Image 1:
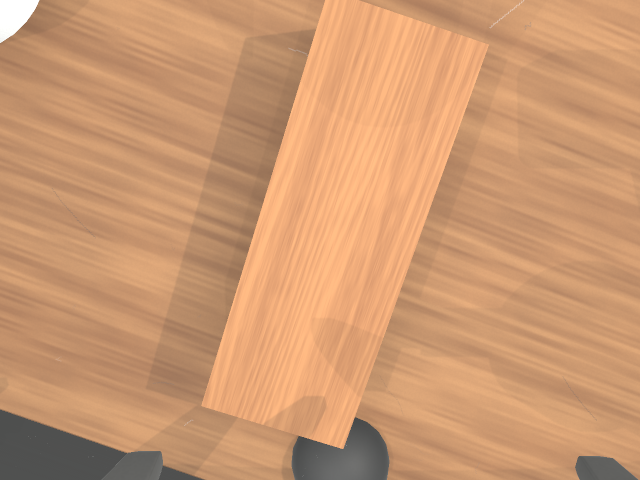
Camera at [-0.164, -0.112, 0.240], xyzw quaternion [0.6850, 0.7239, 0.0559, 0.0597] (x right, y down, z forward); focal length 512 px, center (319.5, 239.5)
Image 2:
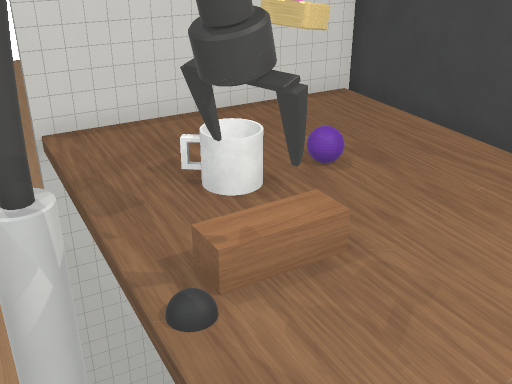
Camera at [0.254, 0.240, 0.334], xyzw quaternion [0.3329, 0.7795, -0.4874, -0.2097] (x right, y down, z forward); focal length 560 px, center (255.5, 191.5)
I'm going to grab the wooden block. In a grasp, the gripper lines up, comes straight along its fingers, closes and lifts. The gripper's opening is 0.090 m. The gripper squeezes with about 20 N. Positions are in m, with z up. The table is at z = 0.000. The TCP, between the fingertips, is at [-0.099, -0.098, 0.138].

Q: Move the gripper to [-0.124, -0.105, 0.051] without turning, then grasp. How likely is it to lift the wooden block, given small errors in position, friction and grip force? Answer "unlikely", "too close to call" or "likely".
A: too close to call
